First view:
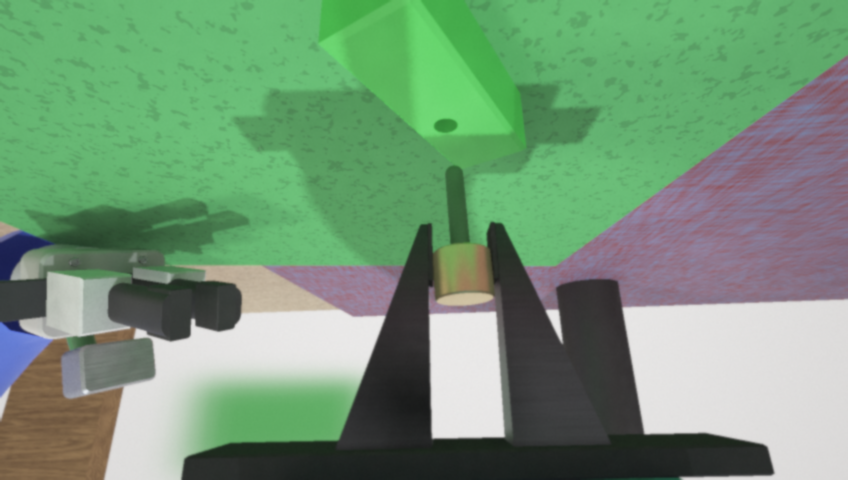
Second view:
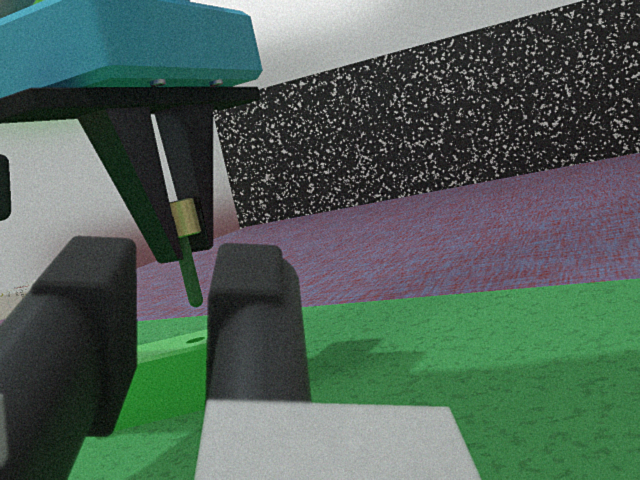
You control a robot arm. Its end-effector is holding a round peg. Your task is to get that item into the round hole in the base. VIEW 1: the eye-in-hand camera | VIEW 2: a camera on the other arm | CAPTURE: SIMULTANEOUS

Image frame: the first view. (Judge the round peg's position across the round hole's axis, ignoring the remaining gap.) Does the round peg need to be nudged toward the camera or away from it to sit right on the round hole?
Toward it
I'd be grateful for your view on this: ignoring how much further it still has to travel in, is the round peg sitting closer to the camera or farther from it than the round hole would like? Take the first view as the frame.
farther
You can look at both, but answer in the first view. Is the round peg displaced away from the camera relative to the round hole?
Yes
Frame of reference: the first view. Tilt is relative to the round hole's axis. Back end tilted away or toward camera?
toward
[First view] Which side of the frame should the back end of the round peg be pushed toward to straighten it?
Left
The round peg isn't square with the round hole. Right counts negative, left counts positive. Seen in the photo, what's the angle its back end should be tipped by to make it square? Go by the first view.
2°
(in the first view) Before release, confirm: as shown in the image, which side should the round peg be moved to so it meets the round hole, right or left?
Left
